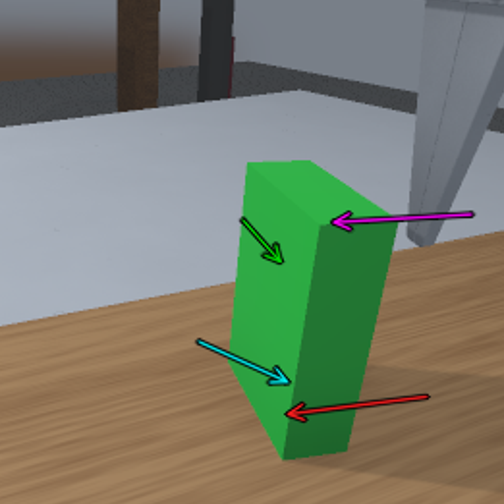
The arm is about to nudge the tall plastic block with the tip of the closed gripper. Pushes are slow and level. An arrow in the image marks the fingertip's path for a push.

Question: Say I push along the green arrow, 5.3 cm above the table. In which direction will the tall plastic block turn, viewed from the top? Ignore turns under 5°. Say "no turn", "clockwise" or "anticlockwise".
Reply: no turn
